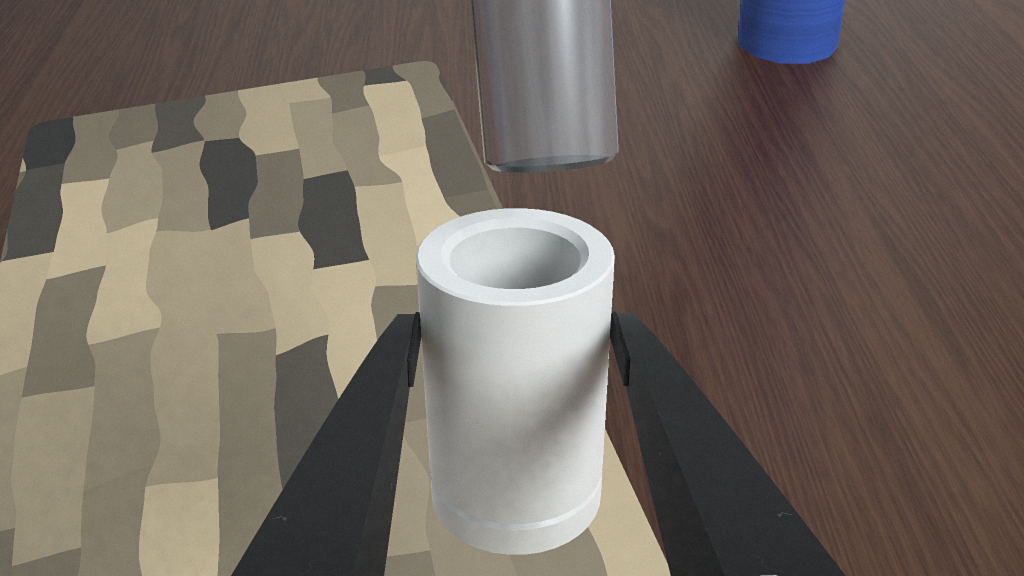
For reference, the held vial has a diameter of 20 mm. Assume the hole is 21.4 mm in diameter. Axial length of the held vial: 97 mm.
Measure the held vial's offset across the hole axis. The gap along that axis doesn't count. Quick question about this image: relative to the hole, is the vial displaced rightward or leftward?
It's displaced rightward.
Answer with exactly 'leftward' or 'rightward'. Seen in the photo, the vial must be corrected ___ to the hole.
leftward
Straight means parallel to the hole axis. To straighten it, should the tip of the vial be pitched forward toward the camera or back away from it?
The tip should be pitched back away from the camera.
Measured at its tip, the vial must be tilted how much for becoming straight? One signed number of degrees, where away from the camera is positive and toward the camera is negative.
+17°
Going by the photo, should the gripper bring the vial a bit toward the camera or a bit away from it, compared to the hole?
A bit away from the camera, 3 mm.
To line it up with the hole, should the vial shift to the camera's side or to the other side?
the other side
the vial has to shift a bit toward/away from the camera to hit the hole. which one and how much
away, 3 mm
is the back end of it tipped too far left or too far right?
left
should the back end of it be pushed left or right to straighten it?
right
